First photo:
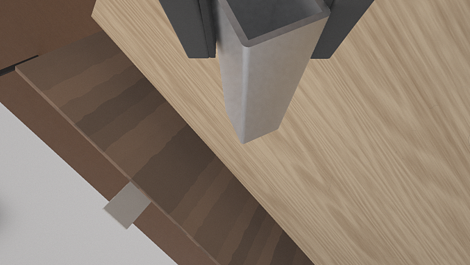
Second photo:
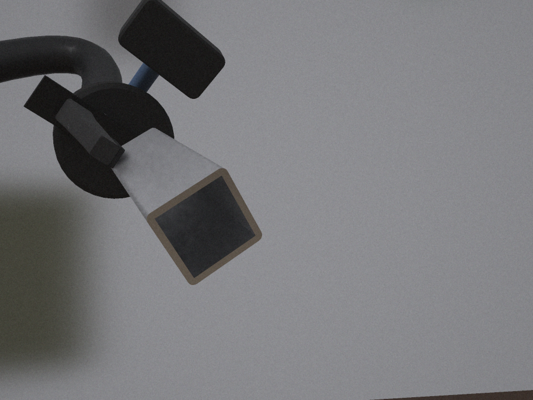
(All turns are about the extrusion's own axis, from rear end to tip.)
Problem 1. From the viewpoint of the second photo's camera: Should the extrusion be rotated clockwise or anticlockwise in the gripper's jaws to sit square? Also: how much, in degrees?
25 deg anticlockwise
